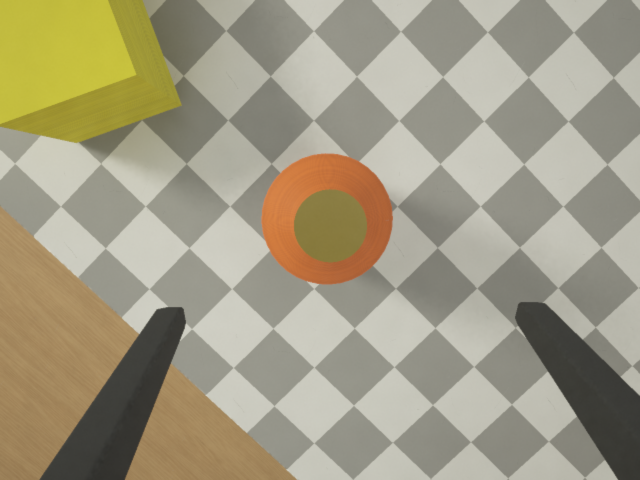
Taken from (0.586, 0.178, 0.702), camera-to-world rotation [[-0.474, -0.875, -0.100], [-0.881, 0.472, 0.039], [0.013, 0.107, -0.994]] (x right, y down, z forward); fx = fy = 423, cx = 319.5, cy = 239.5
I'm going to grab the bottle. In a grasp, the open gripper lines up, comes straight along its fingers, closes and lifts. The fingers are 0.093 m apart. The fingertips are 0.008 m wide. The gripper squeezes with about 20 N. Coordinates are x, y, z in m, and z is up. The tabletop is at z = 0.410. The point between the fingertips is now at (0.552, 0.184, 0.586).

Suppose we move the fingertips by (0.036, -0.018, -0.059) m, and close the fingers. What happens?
A finger catches its edge, and pushes it aside.
